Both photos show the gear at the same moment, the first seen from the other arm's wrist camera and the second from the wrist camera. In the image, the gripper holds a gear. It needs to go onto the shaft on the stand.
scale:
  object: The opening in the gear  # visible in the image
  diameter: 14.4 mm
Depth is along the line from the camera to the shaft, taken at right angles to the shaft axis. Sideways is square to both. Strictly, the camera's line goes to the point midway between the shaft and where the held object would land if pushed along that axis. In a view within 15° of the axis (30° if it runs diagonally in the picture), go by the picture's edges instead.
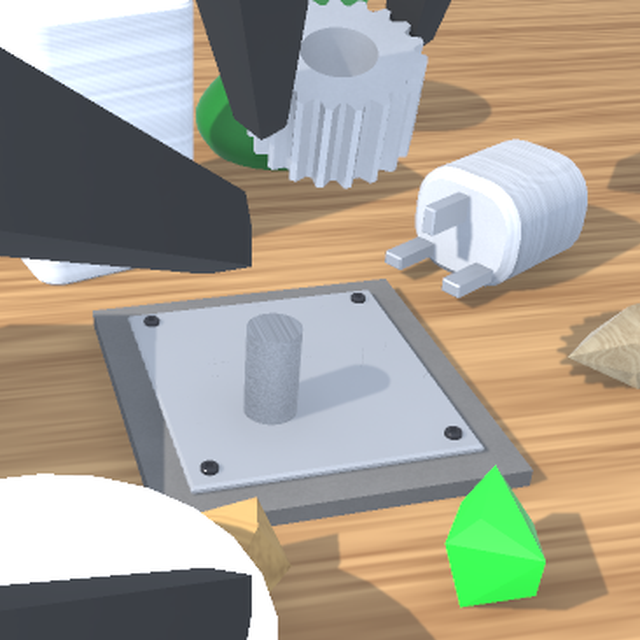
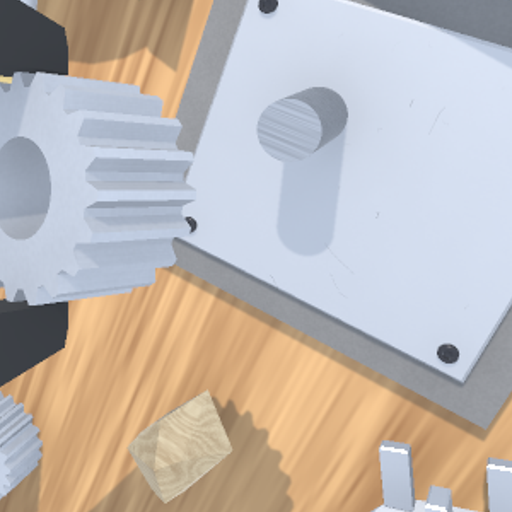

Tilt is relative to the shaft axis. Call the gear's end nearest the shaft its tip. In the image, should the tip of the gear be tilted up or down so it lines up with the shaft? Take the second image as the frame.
up

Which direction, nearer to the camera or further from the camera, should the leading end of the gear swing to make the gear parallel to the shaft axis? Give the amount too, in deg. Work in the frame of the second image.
10° further

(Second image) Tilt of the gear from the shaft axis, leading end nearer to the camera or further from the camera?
nearer

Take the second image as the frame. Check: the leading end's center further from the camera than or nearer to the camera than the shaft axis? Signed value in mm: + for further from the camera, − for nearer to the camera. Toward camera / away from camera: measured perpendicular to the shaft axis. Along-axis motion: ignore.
11
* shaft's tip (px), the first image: (274, 327)
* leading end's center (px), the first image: (329, 130)
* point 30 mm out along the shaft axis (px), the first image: (281, 207)
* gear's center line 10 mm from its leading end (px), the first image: (334, 89)
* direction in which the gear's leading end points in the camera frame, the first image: [-0.02, 0.56, 0.83]
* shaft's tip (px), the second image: (288, 130)
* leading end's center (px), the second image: (114, 188)
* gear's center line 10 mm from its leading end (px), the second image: (65, 188)
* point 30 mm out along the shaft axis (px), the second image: (236, 158)
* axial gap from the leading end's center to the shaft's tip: 51 mm
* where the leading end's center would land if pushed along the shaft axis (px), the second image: (231, 135)
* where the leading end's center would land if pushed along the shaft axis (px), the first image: (312, 349)

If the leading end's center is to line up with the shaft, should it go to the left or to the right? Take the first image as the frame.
left
